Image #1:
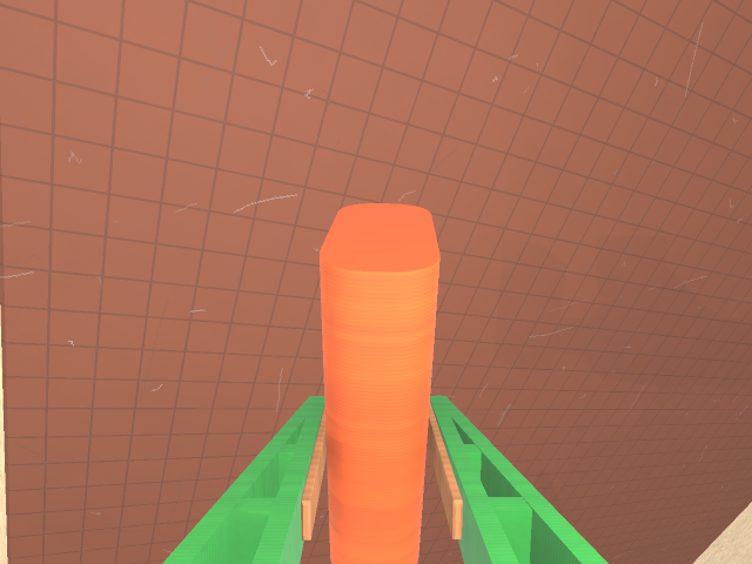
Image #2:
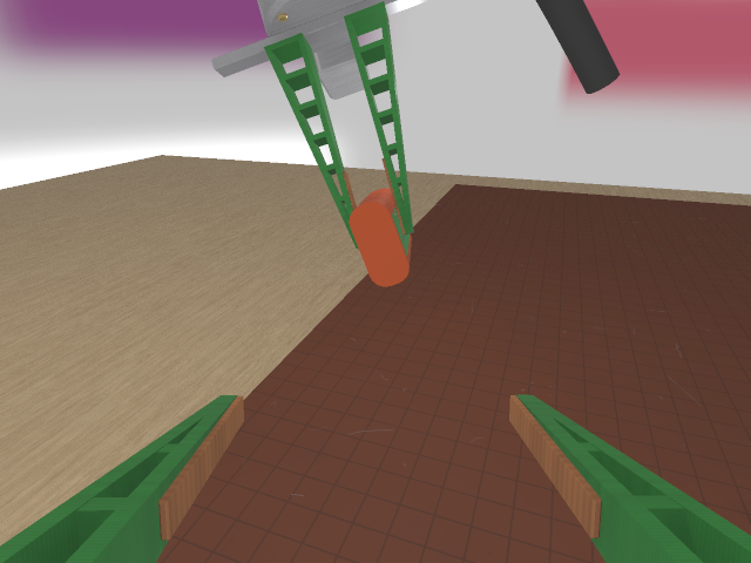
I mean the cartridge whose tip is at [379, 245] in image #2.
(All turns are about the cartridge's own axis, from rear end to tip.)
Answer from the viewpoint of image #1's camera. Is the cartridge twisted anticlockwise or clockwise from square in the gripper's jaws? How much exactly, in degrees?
Clockwise, 3 degrees
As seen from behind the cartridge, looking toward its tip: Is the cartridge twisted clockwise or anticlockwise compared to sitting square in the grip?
Clockwise
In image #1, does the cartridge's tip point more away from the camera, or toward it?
Away
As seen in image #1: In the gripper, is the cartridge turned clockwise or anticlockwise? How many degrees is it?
Clockwise, 3 degrees
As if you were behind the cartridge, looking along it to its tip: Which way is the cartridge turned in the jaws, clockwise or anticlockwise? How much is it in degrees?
Clockwise, 3 degrees
